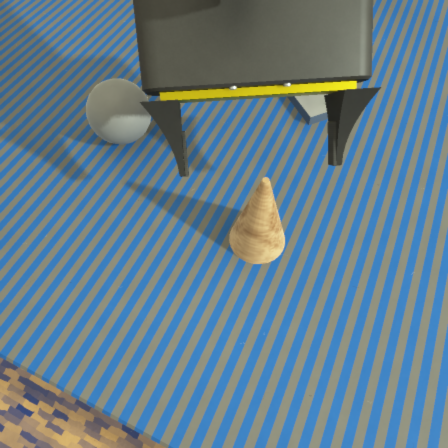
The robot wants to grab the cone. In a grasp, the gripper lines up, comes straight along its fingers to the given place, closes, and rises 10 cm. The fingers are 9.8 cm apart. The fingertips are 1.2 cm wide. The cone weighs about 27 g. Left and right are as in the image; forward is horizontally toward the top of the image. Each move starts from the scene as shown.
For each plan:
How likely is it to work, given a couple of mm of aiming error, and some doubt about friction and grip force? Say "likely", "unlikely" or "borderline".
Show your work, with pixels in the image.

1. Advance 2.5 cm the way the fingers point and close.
Open fingertips: (191, 211) and (330, 200)
Their height above the table: 4.9 cm
Way in: clear.
The fingers overlap it by 1.6 cm from their tips.
Width at the pads: 1.9 cm
Once gripped, the pads press on it about 20° from head-on.
Weight: about 27 g
Center of mass: (259, 225)
The pads can hold that.
Answer: likely

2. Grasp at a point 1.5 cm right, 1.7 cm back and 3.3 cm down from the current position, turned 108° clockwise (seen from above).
Open fingertips: (267, 277) and (287, 166)
Their height above the table: 3.4 cm
Way in: clear.
The fingers overlap it by 0.4 cm from their tips.
They meet a corner or a slope.
That's too steep for friction to hold.
Answer: unlikely

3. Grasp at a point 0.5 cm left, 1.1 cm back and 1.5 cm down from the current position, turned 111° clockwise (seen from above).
Open fingertips: (234, 255) and (267, 146)
Their height above the table: 5.2 cm
Way in: clear.
The fingers overlap it by 2.2 cm from their tips.
Width at the pads: 1.7 cm
Once gripped, the pads press on it about 20° from head-on.
Weight: about 27 g
Center of mass: (259, 225)
The pads can hold that.
Answer: likely

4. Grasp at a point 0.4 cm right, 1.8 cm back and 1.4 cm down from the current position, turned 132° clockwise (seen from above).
Open fingertips: (222, 253) and (301, 160)
Their height above the table: 5.3 cm
Way in: clear.
The fingers overlap it by 1.0 cm from their tips.
Width at the pads: 1.5 cm
Once gripped, the pads press on it about 20° from head-on.
Weight: about 27 g
Center of mass: (259, 225)
The pads can hold that.
Answer: likely

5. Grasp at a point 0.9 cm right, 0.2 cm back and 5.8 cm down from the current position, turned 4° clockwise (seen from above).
Open fingertips: (205, 219) and (326, 216)
Their height above the table: 0.9 cm
Way in: clear.
The fingers overlap it by 1.0 cm from their tips.
They meet a corner or a slope.
That's too steep for friction to hold.
Answer: unlikely
